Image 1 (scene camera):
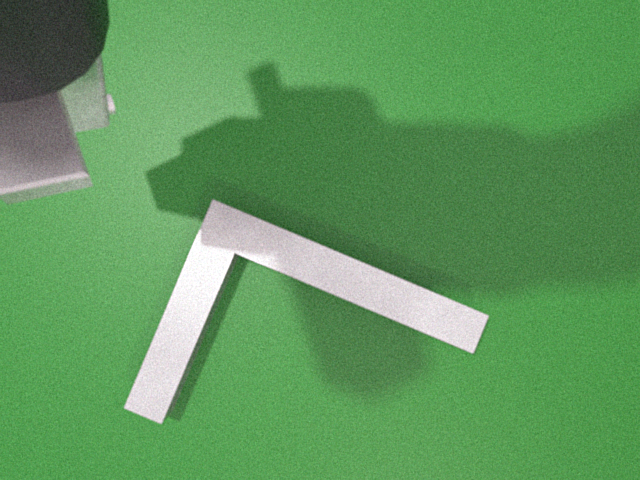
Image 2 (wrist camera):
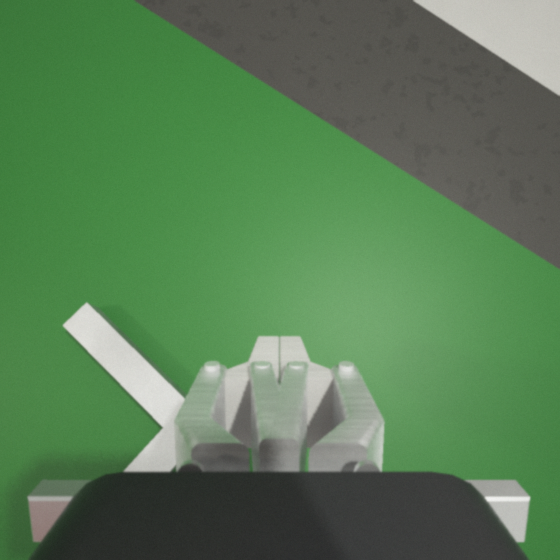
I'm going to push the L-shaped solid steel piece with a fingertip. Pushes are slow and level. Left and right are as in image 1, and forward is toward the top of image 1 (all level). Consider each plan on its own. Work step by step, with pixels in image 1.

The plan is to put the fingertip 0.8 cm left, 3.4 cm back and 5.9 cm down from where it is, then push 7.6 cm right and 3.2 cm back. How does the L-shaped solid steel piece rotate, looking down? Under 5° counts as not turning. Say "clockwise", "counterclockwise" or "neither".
Center of mass: (281, 294)
Path: (112, 226) to (288, 299)
Looking along the push, its line passes 0.1 cm right of the center of mass.
That leaves almost no lever to turn it.
Answer: neither

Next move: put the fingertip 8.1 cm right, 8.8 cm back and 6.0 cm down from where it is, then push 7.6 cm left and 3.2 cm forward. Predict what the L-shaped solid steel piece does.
Center of mass: (281, 294)
Path: (318, 350) to (145, 276)
Looking along the push, its line passes 1.6 cm left of the center of mass.
Pushing on the left turns it clockwise.
Answer: It slides, and turns clockwise by about 10° (seen from above).

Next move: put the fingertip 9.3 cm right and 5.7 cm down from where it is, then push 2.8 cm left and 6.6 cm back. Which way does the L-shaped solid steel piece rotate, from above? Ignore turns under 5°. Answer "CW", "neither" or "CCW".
Center of mass: (281, 294)
Path: (346, 146) to (281, 300)
Looking along the push, its line passes 0.1 cm left of the center of mass.
That leaves almost no lever to turn it.
Answer: neither
